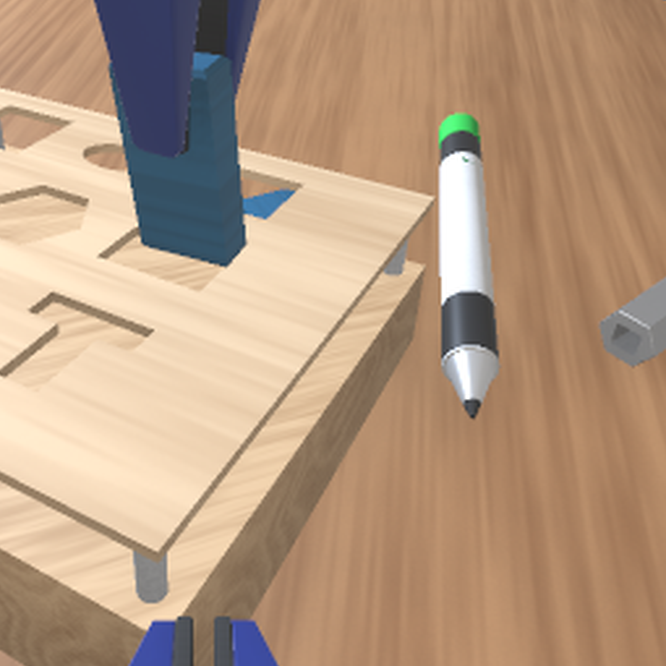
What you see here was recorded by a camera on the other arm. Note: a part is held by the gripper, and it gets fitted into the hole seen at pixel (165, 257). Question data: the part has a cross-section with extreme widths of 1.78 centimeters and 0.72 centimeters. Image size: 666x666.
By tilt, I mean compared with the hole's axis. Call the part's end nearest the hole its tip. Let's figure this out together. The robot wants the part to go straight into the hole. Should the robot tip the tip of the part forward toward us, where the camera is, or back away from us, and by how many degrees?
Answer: Forward toward us, 4 degrees.
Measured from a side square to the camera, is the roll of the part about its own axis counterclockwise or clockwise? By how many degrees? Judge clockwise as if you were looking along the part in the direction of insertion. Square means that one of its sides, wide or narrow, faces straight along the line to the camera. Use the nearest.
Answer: 35° clockwise
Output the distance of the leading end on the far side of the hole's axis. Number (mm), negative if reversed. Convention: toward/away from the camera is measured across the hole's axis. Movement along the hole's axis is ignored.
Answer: -16.8
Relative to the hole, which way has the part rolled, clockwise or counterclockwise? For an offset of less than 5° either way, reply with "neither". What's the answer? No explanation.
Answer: neither
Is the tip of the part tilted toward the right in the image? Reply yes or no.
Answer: yes
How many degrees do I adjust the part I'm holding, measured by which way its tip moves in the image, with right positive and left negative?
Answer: -6°
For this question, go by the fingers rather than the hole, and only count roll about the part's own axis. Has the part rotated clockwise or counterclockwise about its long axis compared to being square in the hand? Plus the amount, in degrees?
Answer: 0°
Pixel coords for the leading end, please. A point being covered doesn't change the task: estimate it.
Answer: (194, 249)
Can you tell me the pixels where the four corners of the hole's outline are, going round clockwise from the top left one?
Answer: (96, 256), (135, 226), (235, 257), (199, 291)
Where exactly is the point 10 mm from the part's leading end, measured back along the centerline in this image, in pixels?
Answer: (187, 202)
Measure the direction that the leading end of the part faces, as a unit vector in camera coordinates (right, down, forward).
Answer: [0.11, 0.75, 0.65]
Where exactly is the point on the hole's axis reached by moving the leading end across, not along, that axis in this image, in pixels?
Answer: (163, 205)
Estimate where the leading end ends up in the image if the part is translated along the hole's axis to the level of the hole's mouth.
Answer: (194, 303)
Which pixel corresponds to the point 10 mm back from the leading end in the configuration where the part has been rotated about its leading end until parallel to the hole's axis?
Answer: (194, 200)
